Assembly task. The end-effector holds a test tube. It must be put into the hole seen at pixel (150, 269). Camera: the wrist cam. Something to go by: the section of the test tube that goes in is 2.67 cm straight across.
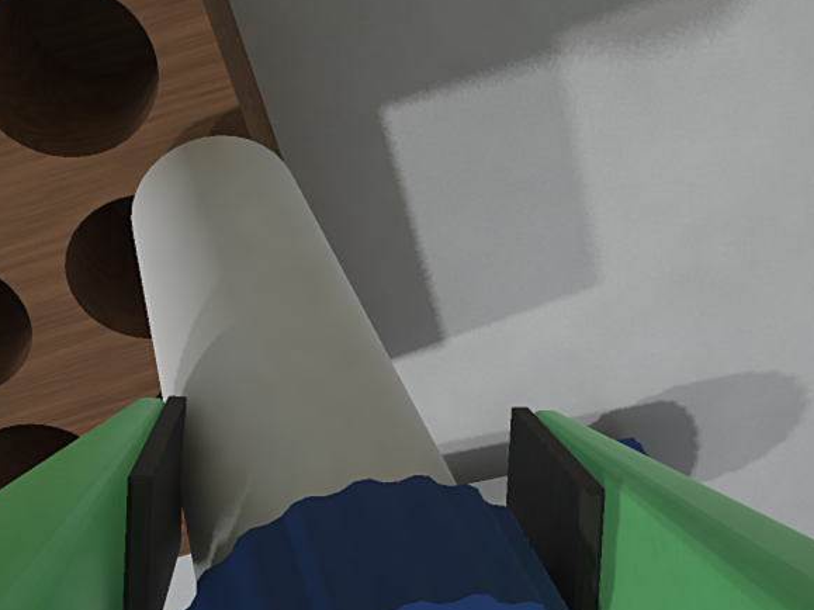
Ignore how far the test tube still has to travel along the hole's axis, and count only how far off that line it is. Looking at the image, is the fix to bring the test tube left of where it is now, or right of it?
The fix is to bring it left.

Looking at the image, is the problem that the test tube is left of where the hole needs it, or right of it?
It's right of it.

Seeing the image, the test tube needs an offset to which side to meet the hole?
The left

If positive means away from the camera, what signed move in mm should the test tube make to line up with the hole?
+14.6 mm

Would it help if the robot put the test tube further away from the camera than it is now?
Yes

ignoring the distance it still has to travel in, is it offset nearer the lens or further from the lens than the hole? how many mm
nearer the lens, 14.6 mm

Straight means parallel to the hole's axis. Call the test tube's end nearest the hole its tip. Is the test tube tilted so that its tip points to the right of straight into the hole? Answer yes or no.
no

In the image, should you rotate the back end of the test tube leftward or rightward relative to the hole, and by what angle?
Leftward, 10°

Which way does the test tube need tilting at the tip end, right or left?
Right
